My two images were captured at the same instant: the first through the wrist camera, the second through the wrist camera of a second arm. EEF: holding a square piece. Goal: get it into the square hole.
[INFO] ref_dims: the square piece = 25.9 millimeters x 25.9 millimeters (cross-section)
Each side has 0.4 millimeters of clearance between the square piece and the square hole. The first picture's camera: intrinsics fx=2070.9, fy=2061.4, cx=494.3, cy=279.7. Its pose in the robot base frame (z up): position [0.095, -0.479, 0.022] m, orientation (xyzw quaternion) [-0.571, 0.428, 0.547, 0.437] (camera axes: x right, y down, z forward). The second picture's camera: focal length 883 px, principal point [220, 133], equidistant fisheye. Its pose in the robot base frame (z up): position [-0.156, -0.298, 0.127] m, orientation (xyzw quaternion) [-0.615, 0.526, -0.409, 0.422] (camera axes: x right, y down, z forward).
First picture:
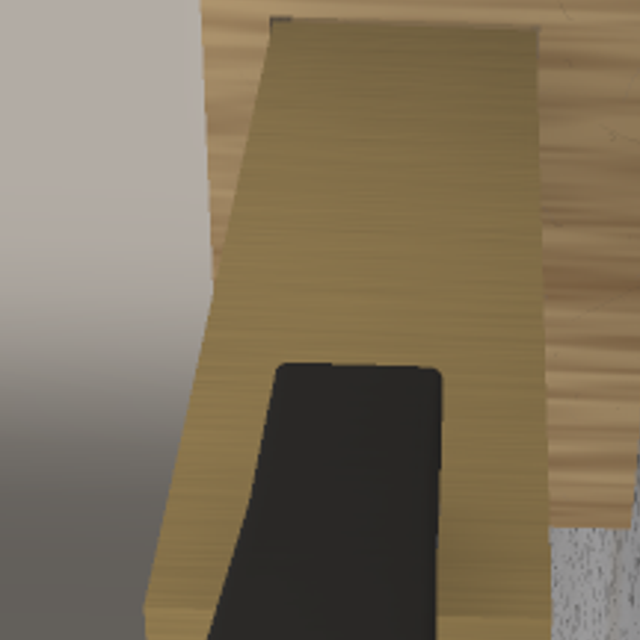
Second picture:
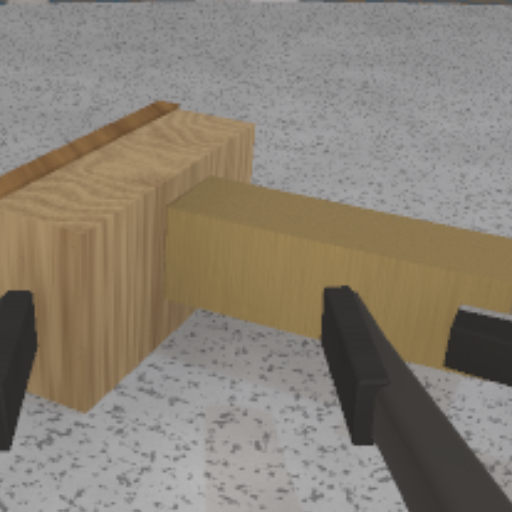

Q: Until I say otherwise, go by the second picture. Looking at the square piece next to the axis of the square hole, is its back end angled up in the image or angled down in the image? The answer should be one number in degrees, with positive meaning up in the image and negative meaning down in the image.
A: 0
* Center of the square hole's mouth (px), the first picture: [403, 139]
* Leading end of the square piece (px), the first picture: [403, 141]
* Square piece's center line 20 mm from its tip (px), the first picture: [394, 243]
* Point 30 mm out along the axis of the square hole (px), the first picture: [390, 300]
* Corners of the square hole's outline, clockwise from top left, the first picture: [268, 16], [540, 25], [528, 253], [274, 245]
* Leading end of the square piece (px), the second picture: [188, 235]
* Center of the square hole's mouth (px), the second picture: [187, 235]
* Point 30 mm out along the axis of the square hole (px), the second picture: [293, 261]
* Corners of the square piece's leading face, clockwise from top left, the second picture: [167, 207], [211, 175], [207, 260], [164, 298]
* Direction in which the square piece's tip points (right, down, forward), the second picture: [-0.91, -0.18, 0.38]
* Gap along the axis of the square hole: 0.3 mm
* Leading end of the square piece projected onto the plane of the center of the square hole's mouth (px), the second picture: [187, 235]
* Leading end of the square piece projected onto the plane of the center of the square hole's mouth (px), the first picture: [403, 140]
